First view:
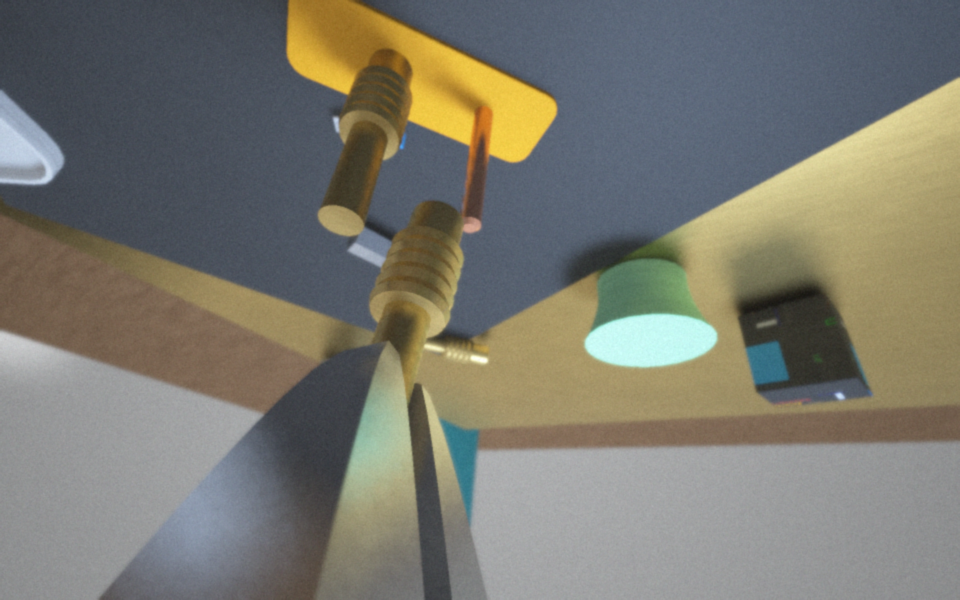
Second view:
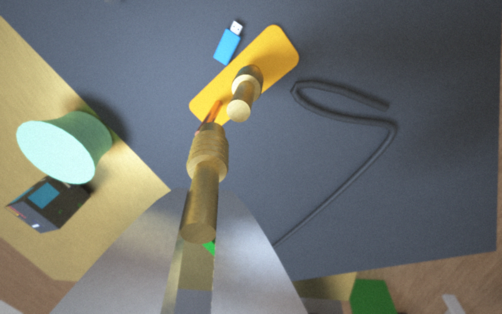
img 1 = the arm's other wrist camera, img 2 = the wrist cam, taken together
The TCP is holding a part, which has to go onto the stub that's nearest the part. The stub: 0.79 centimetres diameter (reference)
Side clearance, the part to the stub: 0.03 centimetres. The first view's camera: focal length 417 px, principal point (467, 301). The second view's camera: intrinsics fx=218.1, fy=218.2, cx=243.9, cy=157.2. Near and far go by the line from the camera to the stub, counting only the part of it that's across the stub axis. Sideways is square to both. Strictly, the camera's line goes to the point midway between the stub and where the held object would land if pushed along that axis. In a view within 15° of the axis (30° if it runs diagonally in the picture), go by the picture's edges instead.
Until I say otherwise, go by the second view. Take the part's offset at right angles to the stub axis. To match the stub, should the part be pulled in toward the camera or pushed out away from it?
Pushed out

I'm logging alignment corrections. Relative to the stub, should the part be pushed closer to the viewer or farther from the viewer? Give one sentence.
It should be pushed farther from the viewer.

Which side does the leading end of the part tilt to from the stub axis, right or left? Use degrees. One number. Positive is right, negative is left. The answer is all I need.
-9

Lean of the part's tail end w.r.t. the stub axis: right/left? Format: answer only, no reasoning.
right
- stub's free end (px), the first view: (469, 228)
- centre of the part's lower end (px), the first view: (437, 221)
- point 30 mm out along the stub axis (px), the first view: (459, 304)
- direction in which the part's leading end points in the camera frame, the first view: [0.16, -0.76, 0.63]
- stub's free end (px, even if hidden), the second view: (199, 136)
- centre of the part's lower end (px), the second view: (212, 133)
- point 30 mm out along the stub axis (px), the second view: (184, 162)
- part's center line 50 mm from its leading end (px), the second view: (205, 186)
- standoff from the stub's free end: 4.2 mm
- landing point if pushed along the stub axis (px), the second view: (213, 130)
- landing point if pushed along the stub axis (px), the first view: (439, 211)
